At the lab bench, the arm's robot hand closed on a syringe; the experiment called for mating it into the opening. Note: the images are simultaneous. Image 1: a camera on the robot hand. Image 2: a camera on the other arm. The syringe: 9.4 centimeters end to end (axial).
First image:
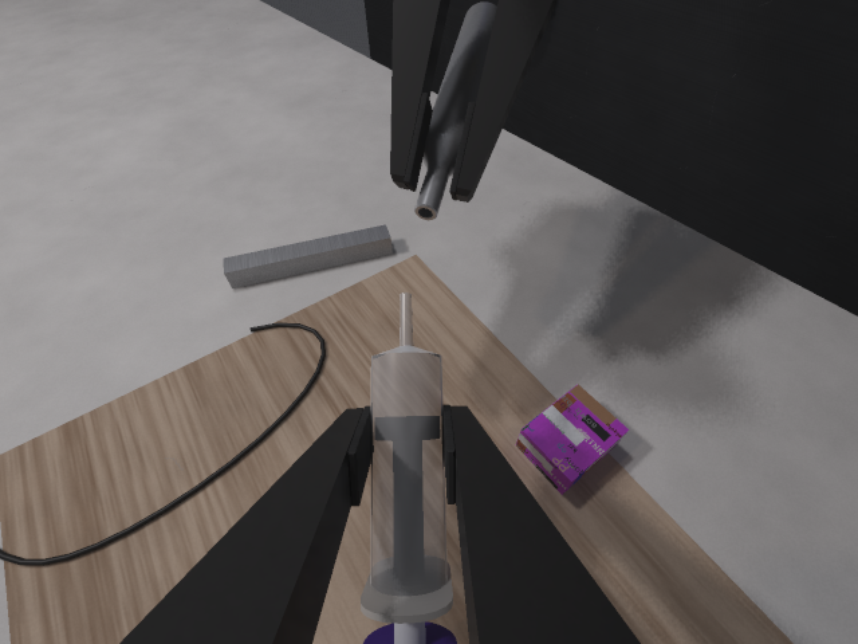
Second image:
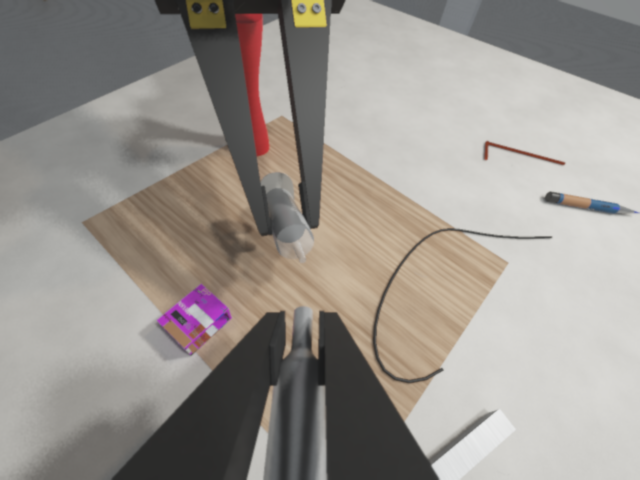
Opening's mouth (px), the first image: [425, 213]
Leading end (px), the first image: [405, 294]
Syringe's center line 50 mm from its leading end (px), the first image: [407, 470]
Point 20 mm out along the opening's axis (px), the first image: [409, 264]
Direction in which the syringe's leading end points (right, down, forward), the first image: [-0.02, -0.98, 0.18]
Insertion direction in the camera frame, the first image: [0.24, -0.89, 0.39]
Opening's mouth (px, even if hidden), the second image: [303, 311]
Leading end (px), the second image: [302, 260]
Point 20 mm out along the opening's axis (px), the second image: [305, 274]
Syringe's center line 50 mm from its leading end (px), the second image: [285, 218]
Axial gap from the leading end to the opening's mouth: 29.7 mm
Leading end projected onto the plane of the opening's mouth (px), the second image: [299, 312]
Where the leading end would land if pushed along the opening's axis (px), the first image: [430, 215]
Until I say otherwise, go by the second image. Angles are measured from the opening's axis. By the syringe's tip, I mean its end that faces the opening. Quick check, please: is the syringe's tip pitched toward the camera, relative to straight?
Yes
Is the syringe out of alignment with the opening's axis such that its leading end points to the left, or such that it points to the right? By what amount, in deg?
Right, 14 deg
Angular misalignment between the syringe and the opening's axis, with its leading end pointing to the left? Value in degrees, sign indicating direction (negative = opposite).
-14
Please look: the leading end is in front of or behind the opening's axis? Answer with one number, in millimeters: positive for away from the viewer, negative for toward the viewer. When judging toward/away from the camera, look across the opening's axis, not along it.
0.7
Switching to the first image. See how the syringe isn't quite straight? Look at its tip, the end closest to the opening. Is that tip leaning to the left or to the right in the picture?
Left
